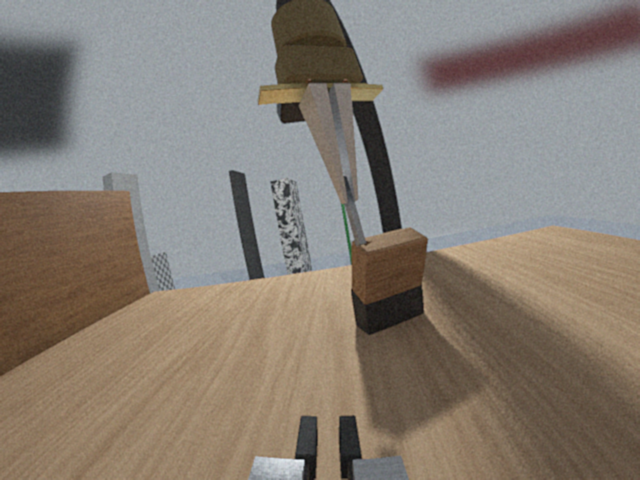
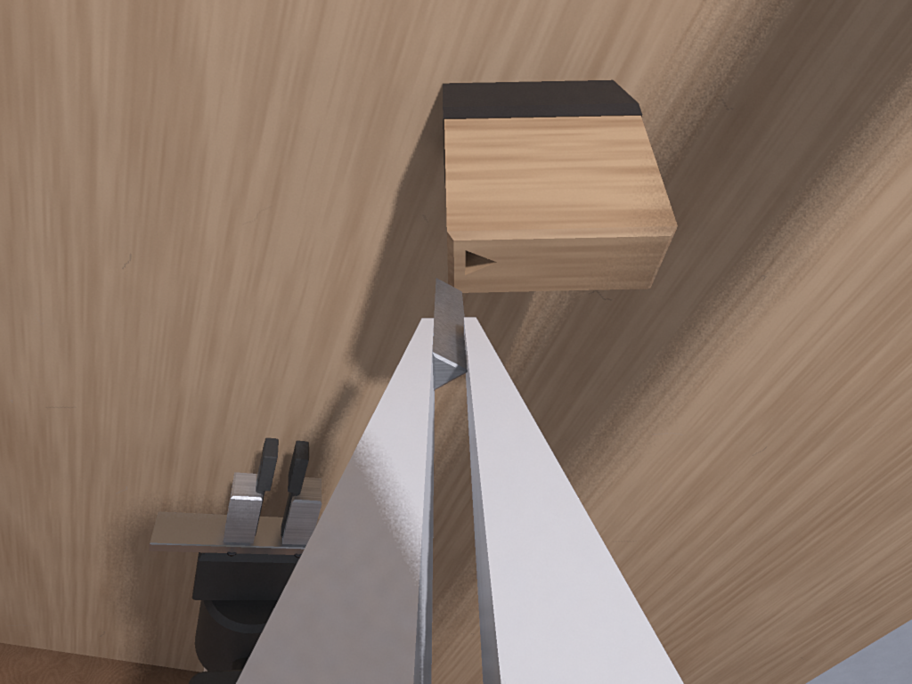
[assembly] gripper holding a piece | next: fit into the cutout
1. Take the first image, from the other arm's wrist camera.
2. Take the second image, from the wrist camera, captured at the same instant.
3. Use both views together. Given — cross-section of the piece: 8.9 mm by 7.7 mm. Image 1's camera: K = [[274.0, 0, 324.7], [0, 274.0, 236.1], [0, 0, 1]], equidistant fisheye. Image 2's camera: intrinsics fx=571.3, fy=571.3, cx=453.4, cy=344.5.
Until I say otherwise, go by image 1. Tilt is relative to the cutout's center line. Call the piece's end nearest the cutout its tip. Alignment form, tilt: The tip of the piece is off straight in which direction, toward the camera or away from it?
The tip is off straight by 31° toward the camera.

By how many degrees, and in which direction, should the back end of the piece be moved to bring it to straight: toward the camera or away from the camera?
31°, toward the camera

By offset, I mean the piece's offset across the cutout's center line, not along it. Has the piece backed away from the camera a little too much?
No

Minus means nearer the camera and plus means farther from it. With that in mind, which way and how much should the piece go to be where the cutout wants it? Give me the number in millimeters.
+11.7 mm

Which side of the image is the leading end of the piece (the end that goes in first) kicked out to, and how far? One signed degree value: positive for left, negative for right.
-16°

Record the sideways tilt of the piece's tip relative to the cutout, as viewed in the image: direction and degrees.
Right, 16°

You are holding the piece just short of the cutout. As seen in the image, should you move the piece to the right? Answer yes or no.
Yes

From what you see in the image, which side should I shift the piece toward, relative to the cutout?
The right
